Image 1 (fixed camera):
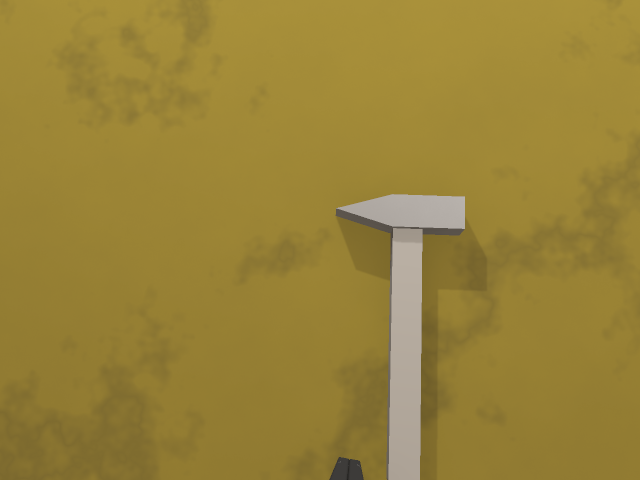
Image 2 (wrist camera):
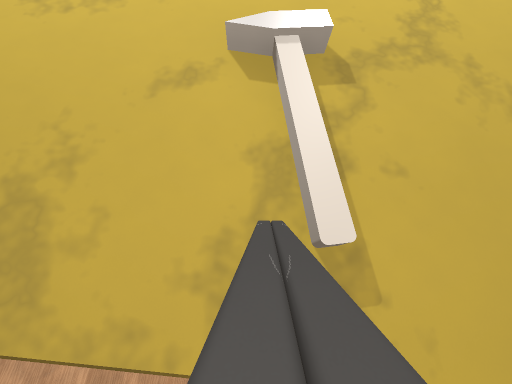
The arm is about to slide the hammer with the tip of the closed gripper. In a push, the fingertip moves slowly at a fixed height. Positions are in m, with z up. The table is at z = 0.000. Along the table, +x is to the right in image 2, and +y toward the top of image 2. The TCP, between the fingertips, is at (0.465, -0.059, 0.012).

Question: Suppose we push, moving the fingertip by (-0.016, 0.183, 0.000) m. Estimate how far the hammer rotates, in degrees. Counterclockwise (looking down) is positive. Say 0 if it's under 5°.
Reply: -39

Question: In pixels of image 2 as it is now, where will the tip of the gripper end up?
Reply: (245, 10)
